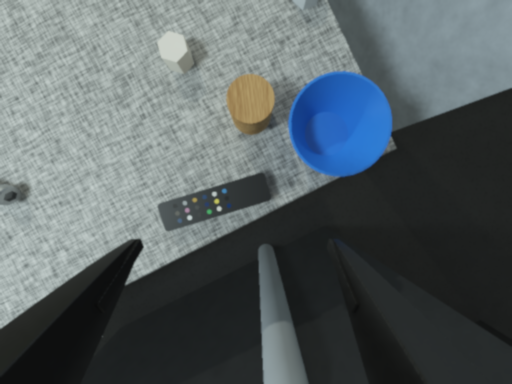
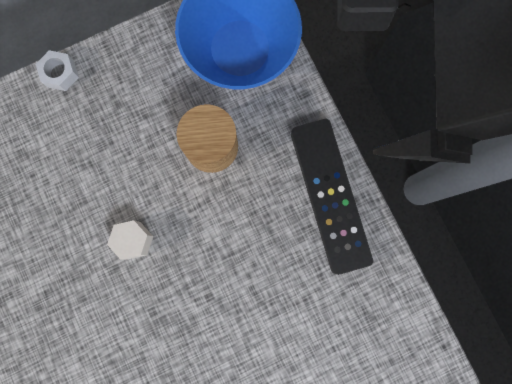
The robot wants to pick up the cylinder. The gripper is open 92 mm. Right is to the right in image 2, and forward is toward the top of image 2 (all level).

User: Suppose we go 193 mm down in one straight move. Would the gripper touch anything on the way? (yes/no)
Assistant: no
